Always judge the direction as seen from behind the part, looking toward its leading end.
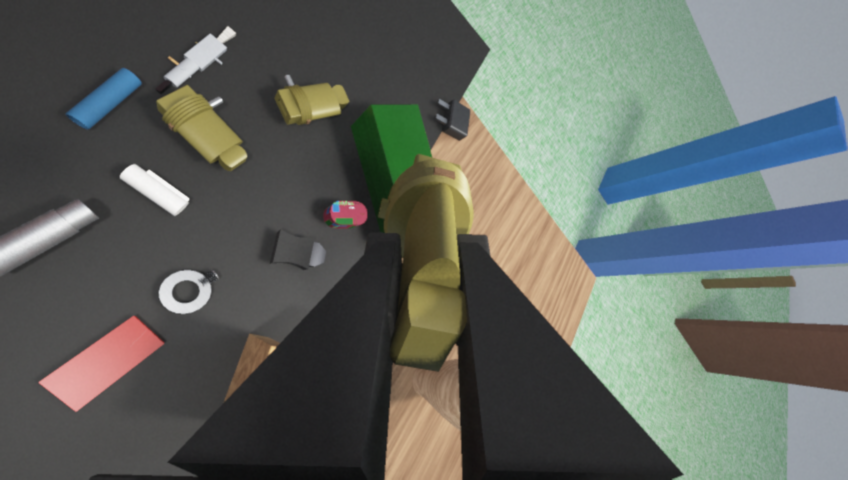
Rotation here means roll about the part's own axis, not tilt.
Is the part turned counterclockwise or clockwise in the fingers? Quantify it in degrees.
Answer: Clockwise, 15.3 degrees
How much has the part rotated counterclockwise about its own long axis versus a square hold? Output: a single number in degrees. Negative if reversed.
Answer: -15.3
